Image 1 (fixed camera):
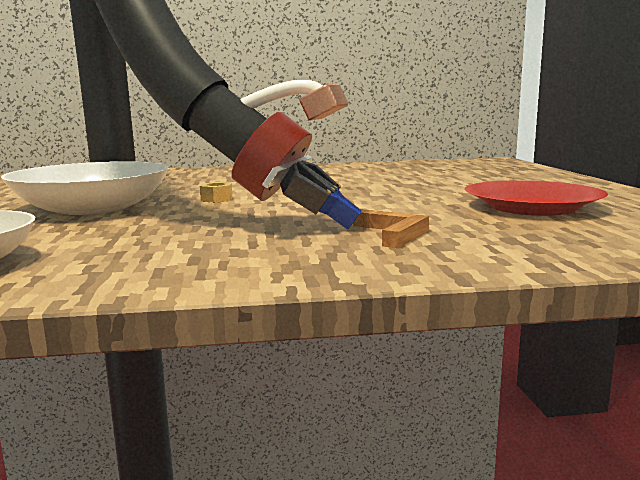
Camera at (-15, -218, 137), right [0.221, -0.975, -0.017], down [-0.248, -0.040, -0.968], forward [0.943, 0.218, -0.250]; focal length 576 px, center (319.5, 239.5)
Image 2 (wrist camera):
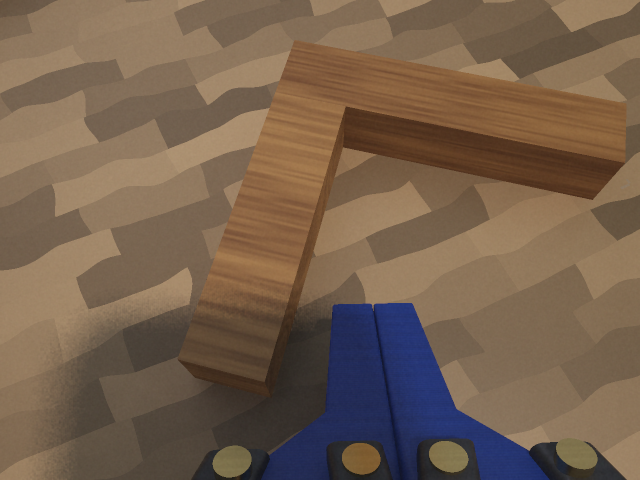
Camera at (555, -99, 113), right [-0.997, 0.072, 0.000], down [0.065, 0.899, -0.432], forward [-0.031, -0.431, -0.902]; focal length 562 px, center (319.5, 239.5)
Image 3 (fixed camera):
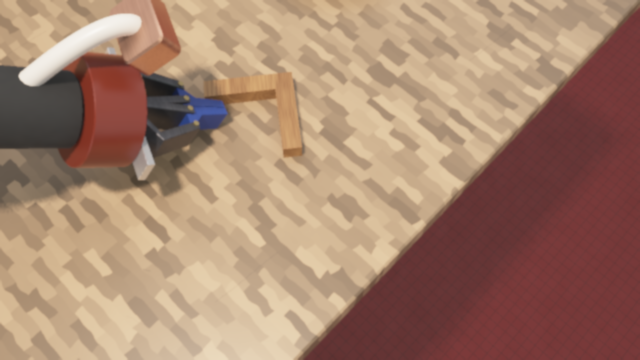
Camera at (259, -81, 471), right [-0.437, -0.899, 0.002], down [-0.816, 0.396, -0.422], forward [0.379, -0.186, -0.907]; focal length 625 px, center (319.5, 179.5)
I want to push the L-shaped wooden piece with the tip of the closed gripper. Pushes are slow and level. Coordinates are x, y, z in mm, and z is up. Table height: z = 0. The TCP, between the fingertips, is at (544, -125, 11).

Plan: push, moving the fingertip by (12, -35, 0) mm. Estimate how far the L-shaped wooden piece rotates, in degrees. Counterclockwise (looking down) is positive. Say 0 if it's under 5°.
-19

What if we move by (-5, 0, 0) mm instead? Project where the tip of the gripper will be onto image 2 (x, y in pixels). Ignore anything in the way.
(396, 348)
